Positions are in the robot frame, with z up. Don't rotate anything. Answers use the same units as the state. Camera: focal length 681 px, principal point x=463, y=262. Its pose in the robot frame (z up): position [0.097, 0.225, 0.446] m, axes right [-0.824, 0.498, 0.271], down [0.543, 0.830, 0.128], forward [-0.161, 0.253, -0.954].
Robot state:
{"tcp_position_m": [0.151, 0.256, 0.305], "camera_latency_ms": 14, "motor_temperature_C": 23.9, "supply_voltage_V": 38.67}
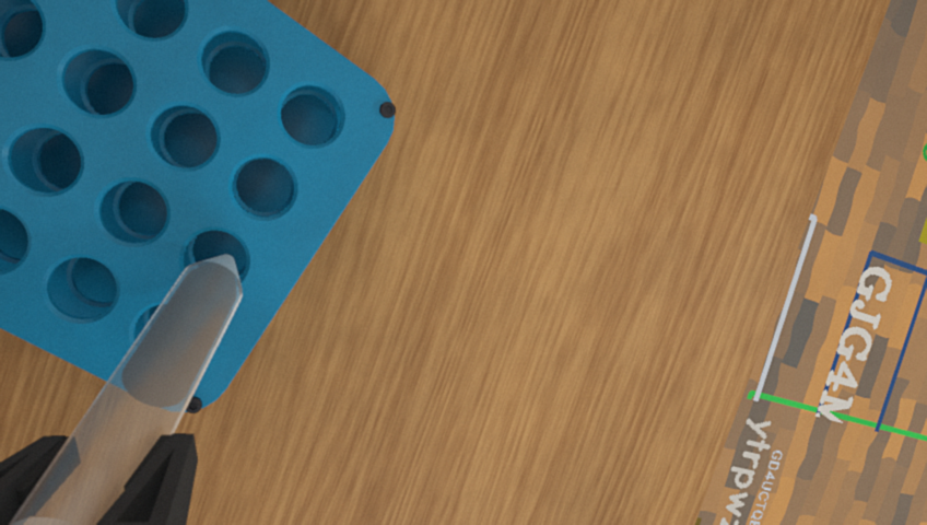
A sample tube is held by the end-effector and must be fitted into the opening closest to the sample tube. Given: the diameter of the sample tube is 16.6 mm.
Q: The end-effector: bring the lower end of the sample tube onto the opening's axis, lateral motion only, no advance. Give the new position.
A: [0.154, 0.254, 0.305]
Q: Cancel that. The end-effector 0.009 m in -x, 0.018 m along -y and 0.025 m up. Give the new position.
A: [0.142, 0.238, 0.330]
